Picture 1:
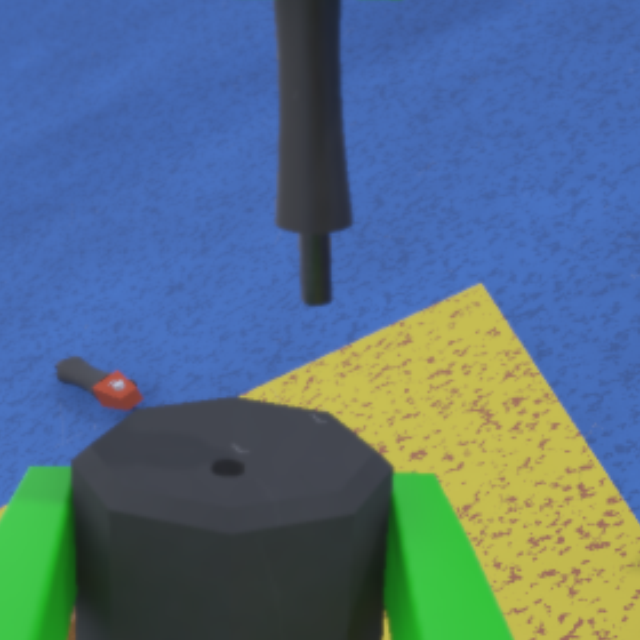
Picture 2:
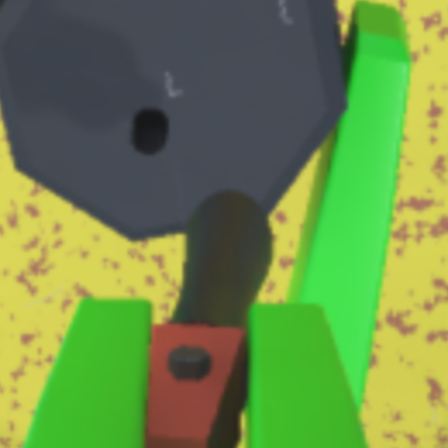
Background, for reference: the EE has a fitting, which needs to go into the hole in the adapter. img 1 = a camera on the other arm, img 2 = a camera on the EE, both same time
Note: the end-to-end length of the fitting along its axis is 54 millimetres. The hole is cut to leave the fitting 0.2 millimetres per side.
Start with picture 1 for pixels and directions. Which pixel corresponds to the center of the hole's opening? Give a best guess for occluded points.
[228, 467]
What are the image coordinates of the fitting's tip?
[316, 300]
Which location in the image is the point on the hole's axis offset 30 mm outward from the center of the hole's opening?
[232, 188]
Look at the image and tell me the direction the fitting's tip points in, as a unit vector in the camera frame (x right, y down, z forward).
[0.05, 0.91, 0.41]
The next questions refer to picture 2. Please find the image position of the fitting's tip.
[236, 215]
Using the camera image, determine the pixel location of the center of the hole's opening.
[149, 131]
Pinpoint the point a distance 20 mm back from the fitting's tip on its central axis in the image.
[217, 296]
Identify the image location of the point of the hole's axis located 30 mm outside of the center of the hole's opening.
[132, 246]
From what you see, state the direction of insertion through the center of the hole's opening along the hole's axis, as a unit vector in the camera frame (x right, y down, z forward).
[0.03, -0.39, 0.92]
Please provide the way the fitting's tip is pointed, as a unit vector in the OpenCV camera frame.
[0.09, -0.36, 0.93]
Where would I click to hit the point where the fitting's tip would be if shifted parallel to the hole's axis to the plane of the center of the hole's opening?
[239, 146]
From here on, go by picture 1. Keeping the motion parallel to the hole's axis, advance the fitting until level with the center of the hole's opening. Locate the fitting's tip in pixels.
[309, 467]
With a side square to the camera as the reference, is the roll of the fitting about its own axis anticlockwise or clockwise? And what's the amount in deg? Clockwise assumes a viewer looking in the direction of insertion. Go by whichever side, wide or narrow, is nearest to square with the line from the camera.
11° anticlockwise
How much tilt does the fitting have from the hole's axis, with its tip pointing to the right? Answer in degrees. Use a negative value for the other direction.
4
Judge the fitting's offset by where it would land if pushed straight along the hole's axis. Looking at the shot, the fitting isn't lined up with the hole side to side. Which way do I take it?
Left
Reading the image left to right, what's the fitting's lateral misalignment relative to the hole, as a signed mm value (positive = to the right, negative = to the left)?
+8.7 mm
